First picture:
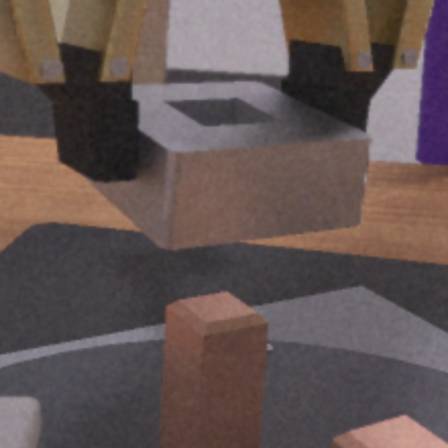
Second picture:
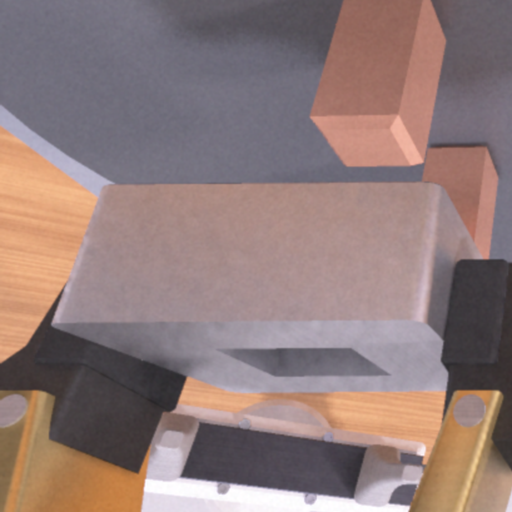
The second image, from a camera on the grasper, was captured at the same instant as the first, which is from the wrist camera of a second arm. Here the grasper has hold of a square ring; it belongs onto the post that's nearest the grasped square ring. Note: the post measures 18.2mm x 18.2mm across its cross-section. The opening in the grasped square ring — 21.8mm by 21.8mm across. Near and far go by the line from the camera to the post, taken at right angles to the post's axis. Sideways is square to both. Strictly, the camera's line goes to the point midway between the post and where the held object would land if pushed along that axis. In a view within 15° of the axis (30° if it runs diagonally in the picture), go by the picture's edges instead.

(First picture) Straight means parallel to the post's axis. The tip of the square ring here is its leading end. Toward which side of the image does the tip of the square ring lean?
Left
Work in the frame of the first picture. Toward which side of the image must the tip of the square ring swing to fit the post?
Right
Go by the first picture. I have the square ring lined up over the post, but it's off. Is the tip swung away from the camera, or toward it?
Away from the camera.
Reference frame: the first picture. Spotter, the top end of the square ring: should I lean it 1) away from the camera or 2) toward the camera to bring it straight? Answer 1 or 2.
1
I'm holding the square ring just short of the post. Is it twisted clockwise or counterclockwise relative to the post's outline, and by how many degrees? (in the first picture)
Clockwise, 2 degrees.
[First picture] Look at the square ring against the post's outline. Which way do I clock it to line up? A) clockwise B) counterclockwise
B
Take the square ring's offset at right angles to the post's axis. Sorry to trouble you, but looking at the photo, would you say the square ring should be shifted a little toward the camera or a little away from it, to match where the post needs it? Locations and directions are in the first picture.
toward
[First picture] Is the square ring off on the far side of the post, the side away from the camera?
Yes
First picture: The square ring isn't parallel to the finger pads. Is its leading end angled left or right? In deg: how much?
0°
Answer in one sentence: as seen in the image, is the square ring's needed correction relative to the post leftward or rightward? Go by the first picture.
Its needed correction is rightward.
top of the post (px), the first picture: (217, 306)
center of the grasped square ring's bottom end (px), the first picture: (213, 196)
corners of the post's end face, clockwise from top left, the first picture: (177, 300), (226, 291), (257, 312), (206, 322)
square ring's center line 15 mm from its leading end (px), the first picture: (219, 138)
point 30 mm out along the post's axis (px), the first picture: (224, 187)
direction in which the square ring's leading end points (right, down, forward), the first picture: [-0.10, 0.98, 0.18]
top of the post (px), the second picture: (367, 148)
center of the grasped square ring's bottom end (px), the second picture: (333, 245)
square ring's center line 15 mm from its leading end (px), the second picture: (317, 324)
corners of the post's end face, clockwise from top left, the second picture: (321, 129), (389, 128), (410, 165), (347, 166)
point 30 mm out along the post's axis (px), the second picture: (337, 279)
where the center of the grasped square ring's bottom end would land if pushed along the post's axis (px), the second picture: (361, 131)
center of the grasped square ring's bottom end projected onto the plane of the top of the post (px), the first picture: (207, 296)
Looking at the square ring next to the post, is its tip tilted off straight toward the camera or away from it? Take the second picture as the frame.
Its tip is tilted off toward the camera.
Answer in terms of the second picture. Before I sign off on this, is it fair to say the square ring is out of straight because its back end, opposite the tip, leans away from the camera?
Yes
